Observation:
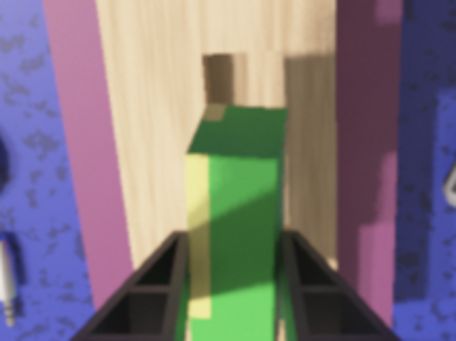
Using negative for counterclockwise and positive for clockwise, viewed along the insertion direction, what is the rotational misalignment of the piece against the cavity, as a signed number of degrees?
+4°
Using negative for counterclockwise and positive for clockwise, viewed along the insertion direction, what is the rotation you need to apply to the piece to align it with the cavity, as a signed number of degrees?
-4°
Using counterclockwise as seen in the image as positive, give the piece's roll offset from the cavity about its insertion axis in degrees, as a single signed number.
-4
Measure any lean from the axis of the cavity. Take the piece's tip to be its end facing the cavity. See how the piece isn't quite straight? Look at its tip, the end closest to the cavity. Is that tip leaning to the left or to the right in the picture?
Right
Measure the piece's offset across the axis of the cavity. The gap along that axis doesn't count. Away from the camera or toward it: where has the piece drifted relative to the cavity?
Away from it
